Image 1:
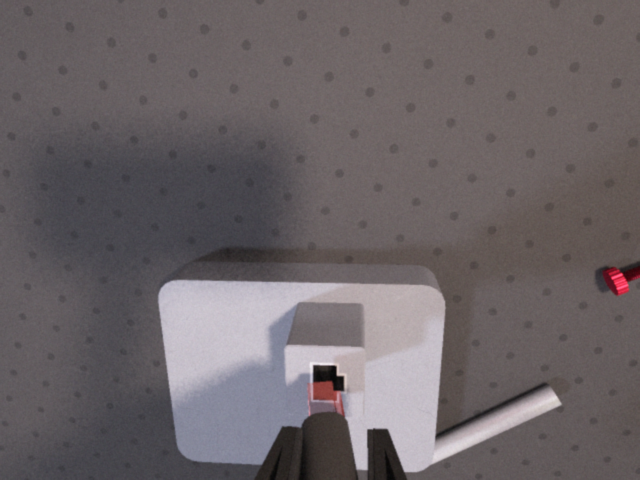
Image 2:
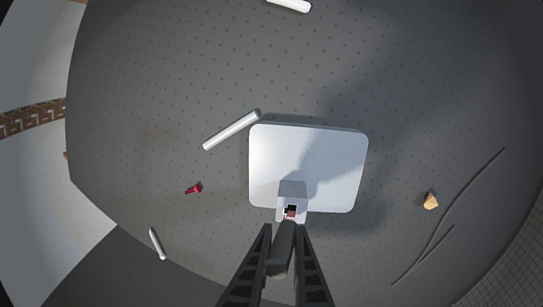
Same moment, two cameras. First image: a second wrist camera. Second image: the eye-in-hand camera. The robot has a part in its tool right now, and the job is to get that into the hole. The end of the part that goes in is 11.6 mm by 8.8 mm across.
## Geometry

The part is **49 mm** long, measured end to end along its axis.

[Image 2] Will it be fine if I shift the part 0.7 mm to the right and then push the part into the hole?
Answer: Not yet. That move goes the wrong way. Tilt the part's rear end 9 degrees to the right and 3 degrees away from the viewer, pivoting on its tip. Move the part 0.7 mm to the left. Then slide it straight in.
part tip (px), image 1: (320, 399)
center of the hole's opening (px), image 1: (324, 382)
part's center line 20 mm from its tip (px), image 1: (327, 456)
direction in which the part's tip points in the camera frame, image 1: [-0.08, -0.36, 0.93]
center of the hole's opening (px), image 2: (291, 211)
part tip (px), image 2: (292, 217)
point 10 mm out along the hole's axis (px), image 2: (291, 219)
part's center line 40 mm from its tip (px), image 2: (280, 257)
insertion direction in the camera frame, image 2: [0.08, -0.31, 0.95]
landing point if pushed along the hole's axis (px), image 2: (292, 211)
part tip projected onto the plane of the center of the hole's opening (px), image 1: (322, 382)
